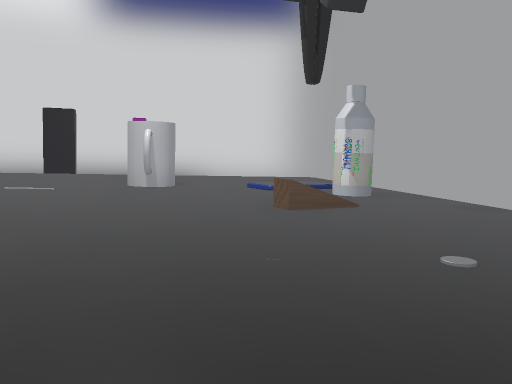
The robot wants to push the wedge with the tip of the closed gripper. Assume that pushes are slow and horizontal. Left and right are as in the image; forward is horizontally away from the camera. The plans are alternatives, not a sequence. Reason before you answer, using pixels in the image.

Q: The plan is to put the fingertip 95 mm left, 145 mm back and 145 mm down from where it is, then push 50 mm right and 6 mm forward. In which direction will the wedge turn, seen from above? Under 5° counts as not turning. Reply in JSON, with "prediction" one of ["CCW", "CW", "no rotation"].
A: Center of mass: (307, 197)
Path: (237, 196) to (282, 197)
Looking along the push, its line passes 1 mm left of the center of mass.
That leaves almost no lever to turn it.
Answer: {"prediction": "no rotation"}

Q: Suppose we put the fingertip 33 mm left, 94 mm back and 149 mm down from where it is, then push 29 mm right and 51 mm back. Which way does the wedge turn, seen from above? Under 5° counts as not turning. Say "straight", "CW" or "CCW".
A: Center of mass: (307, 197)
Path: (290, 197) to (320, 202)
Looking along the push, its line passes 8 mm left of the center of mass.
Pushing on the left turns it clockwise.
Answer: CW
